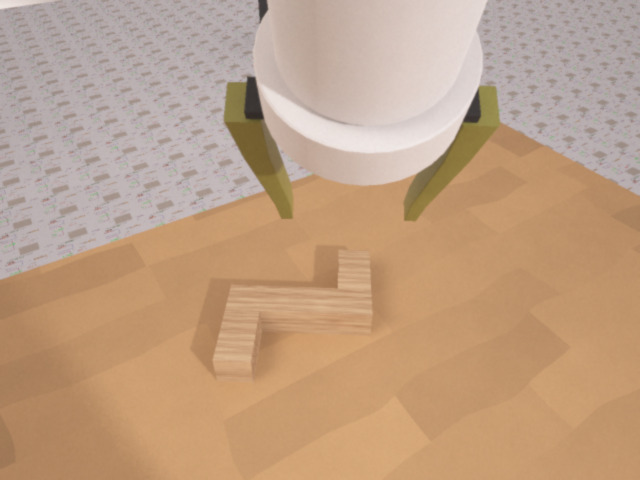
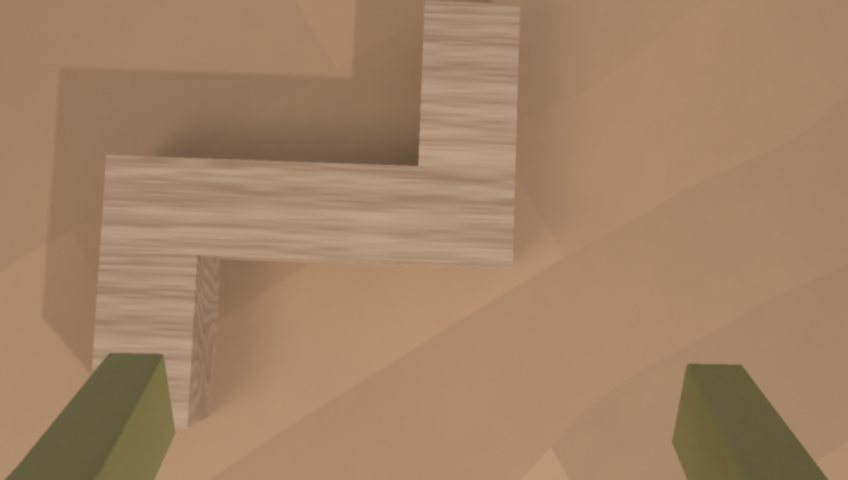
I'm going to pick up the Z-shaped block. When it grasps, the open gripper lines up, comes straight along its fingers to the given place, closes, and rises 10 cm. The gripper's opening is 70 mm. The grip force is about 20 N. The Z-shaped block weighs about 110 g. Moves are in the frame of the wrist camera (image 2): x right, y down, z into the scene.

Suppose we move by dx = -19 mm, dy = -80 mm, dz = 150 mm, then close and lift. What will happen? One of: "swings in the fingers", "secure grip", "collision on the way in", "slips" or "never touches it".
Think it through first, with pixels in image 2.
Open fingertips: (257, 61) and (471, 65)
Their height above the table: 12 mm
Way in: a finger hits the Z-shaped block at (475, 103).
Answer: collision on the way in

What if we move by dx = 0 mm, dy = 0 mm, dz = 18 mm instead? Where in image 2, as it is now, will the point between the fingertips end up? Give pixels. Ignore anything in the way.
(424, 378)

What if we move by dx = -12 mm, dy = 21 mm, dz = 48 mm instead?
(364, 457)

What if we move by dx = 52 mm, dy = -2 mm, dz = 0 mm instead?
(805, 383)

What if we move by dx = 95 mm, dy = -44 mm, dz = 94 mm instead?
(795, 155)

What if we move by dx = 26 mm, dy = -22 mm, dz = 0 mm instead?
(609, 240)

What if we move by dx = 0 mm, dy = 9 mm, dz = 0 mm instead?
(424, 465)
